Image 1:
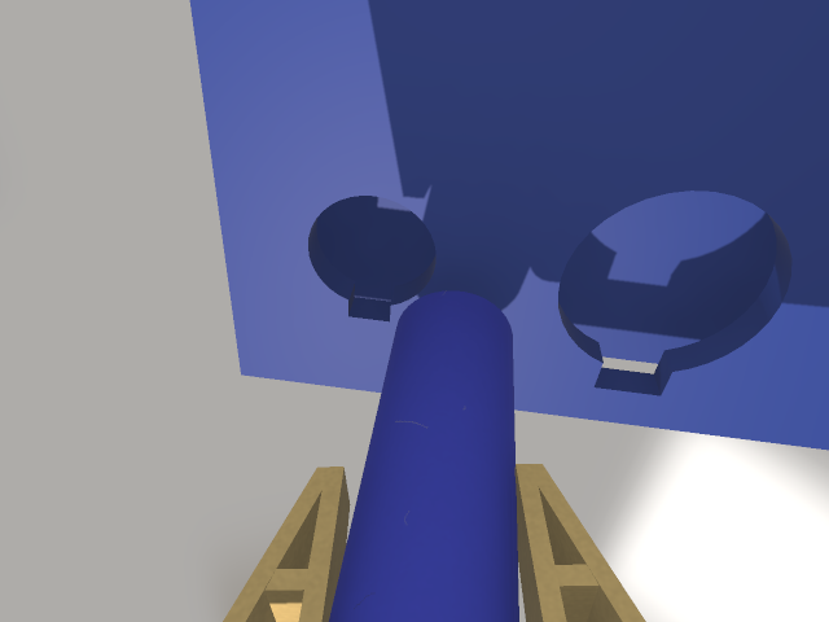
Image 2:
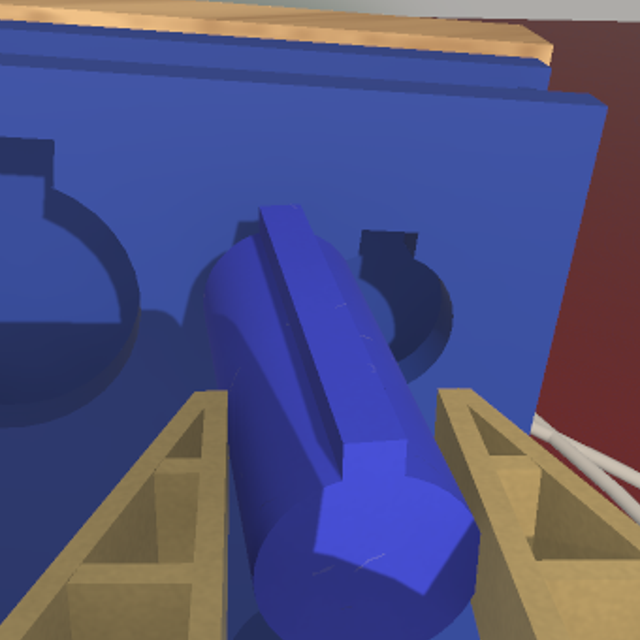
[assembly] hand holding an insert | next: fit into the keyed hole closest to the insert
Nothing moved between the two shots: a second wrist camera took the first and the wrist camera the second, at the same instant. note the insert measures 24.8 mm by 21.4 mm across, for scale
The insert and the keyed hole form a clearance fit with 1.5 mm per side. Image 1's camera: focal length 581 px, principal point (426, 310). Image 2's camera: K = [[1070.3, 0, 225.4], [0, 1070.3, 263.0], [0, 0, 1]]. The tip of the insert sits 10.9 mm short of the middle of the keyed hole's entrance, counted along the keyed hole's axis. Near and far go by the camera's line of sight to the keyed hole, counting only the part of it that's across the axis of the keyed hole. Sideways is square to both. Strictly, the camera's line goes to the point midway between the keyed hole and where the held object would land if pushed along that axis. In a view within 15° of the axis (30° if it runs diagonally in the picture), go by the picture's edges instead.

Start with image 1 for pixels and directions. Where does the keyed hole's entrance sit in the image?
(371, 254)
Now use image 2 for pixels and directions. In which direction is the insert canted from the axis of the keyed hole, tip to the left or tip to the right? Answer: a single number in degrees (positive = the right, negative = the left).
-1
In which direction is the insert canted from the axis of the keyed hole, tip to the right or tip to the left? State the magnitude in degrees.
left, 1 deg
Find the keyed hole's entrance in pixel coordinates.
(375, 325)
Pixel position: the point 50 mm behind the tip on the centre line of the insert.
(354, 525)
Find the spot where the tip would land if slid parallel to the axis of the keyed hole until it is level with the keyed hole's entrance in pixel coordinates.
(270, 267)
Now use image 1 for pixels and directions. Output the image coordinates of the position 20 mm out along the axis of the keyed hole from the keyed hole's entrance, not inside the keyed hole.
(352, 319)
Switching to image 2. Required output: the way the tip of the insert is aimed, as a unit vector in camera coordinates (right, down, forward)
[-0.10, -0.41, 0.91]
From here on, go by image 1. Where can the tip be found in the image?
(453, 338)
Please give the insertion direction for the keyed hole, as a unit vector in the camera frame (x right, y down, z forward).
[0.08, -0.60, 0.79]
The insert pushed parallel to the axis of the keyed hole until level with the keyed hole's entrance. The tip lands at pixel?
(456, 303)
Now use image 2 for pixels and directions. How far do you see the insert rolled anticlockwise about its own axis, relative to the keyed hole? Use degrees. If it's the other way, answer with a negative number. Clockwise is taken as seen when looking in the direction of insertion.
6
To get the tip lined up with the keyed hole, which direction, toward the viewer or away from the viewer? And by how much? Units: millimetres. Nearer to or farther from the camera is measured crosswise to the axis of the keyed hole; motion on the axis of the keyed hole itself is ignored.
away, 15.3 mm
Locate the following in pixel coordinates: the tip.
(279, 299)
